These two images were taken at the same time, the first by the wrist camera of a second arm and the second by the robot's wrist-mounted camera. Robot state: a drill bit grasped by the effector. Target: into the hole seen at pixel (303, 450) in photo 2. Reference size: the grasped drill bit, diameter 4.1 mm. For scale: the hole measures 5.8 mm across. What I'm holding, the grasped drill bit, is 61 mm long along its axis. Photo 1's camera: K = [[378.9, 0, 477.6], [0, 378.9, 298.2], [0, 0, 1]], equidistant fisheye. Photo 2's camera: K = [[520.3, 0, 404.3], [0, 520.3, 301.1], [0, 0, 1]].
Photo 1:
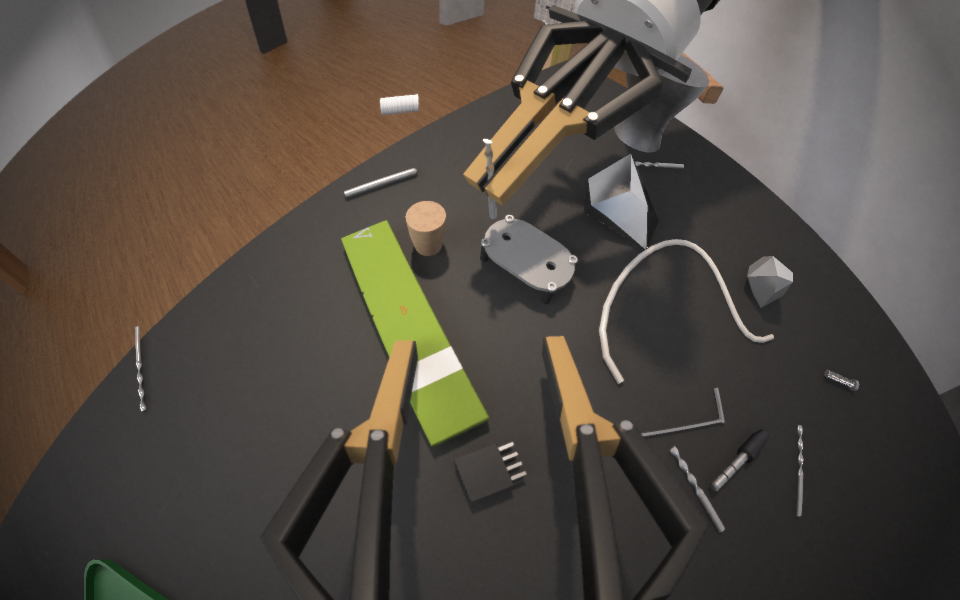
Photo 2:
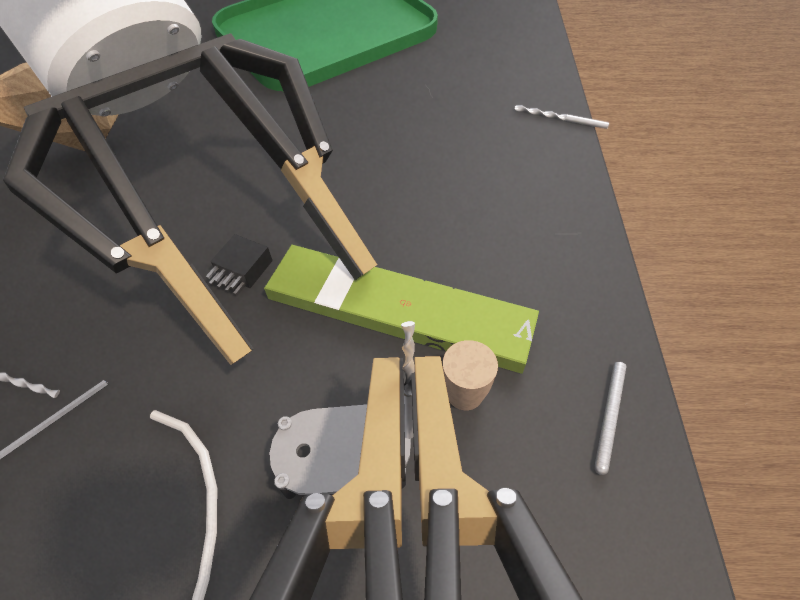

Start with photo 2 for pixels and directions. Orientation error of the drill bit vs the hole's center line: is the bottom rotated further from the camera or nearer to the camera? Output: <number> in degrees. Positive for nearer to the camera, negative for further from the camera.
10
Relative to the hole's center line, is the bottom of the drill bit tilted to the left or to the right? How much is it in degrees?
left, 3 deg
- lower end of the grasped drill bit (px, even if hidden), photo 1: (493, 216)
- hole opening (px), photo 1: (551, 265)
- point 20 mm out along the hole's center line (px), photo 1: (559, 244)
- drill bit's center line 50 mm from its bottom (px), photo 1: (488, 158)
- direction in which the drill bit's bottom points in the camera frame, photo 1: [0.07, 0.34, 0.94]
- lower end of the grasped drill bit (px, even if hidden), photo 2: (409, 434)
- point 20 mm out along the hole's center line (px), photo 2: (293, 431)
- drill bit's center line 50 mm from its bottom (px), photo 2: (408, 348)
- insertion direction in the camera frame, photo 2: [0.02, 0.58, 0.82]
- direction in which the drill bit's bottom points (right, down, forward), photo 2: [0.01, 0.71, 0.70]
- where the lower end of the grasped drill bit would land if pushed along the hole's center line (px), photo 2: (409, 442)
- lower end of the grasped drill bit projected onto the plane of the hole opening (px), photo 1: (492, 226)
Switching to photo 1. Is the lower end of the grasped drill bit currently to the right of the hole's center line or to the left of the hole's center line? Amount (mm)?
left, 38.0 mm
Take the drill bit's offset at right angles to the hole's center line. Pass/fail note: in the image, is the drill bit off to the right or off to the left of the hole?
Off to the left
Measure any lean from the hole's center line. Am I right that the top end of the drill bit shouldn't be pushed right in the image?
No
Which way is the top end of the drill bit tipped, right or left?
It's tipped left.
